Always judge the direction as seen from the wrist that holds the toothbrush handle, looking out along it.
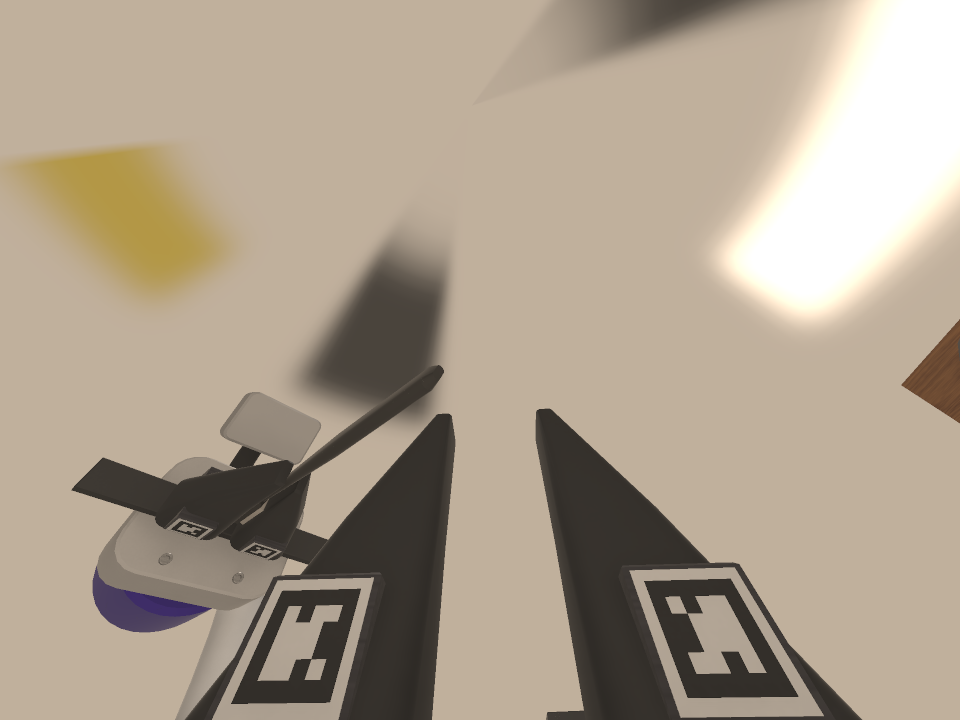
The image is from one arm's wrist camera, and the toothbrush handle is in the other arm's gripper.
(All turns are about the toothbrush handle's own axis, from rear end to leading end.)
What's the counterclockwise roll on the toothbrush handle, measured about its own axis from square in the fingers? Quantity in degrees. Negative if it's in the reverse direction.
18
